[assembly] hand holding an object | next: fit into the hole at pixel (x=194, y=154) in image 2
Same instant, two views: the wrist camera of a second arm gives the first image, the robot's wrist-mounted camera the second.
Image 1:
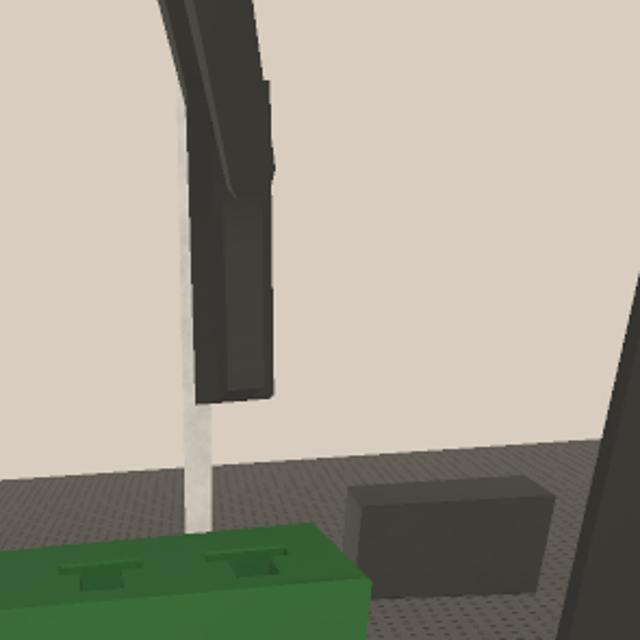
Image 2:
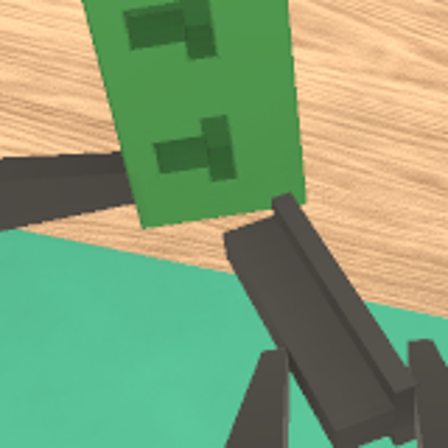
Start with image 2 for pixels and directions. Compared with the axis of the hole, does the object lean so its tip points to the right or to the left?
left
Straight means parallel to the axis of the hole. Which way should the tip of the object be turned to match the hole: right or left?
Right
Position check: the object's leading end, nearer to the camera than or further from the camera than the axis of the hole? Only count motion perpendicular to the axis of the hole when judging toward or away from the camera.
nearer
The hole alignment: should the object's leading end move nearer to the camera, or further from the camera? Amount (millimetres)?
1.1 mm further
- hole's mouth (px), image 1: [251, 561]
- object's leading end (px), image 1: [239, 395]
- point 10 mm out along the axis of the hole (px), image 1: [253, 501]
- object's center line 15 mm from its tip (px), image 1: [236, 295]
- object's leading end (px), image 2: [259, 233]
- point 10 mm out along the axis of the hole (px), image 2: [197, 189]
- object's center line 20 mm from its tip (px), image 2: [306, 310]
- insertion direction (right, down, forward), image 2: [-0.10, -0.79, 0.61]
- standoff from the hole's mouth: 24.9 mm
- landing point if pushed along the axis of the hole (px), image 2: [246, 143]
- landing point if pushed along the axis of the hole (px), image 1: [237, 544]
